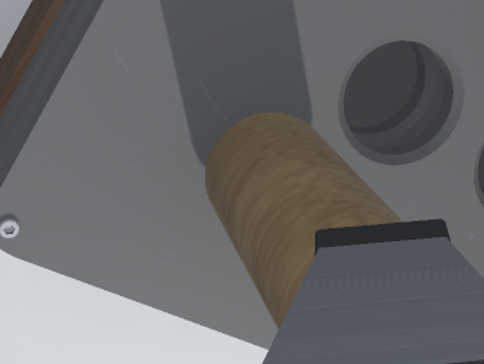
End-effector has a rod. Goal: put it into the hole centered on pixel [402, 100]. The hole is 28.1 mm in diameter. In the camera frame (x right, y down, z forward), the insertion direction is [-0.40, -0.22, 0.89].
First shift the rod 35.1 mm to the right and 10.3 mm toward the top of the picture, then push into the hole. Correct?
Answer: No. Swing the rod's tail end 2° to the right, pivoting on its leading end. Then make that move, and slide it straight in.
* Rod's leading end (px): [268, 173]
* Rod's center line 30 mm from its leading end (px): [302, 219]
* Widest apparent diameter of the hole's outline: 119 px
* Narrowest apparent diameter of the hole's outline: 105 px
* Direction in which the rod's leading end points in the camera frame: [-0.36, -0.20, 0.91]
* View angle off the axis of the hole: 27°
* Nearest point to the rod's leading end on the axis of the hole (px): [416, 110]
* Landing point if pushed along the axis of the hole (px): [258, 161]
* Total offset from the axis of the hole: 36.6 mm
